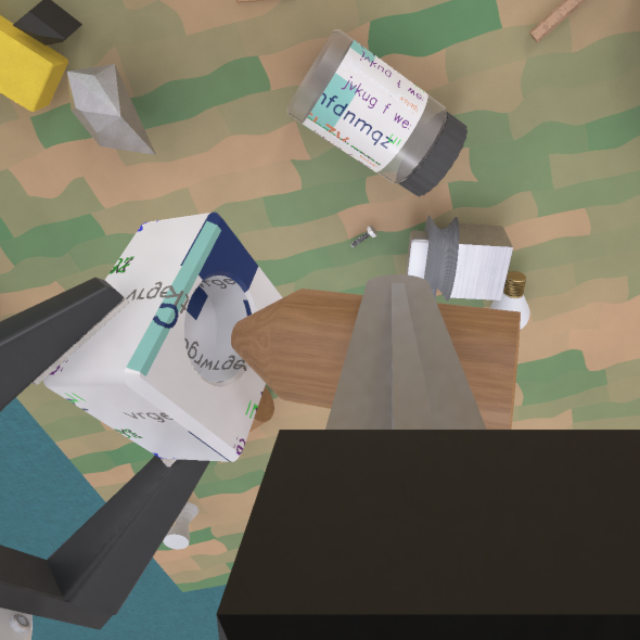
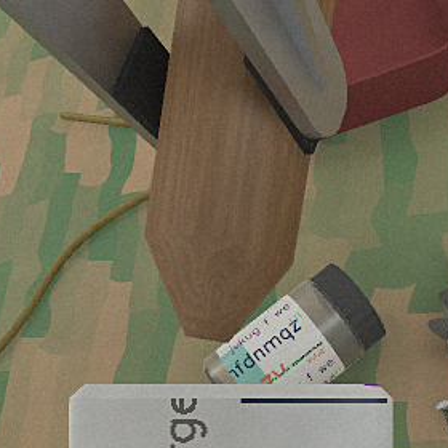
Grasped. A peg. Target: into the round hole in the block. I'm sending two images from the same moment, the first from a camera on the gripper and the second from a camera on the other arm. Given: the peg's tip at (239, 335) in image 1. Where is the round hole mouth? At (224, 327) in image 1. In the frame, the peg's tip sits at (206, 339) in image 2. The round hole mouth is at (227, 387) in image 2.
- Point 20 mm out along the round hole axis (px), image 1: (282, 324)
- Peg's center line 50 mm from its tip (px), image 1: (410, 359)
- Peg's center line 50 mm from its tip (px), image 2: (244, 94)
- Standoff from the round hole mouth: 10 mm
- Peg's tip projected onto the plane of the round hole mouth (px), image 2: (206, 387)
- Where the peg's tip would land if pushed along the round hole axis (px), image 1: (211, 337)
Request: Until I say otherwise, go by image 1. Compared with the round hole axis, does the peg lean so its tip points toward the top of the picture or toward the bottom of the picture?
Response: Up
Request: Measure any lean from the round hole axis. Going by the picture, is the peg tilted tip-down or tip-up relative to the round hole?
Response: tip-up
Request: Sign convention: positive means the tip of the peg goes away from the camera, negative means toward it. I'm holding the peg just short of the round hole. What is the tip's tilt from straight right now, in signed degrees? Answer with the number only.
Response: -5
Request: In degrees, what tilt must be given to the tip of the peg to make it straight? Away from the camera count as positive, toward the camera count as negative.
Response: +5°
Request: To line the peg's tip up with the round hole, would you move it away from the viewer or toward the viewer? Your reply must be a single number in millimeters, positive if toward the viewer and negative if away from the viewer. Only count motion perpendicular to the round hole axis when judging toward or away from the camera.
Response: -6
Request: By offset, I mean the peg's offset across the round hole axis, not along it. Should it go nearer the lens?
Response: No
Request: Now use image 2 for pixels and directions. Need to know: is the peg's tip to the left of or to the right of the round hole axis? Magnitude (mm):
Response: Left, 4 mm
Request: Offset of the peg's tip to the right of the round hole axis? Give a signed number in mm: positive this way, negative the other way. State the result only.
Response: -4
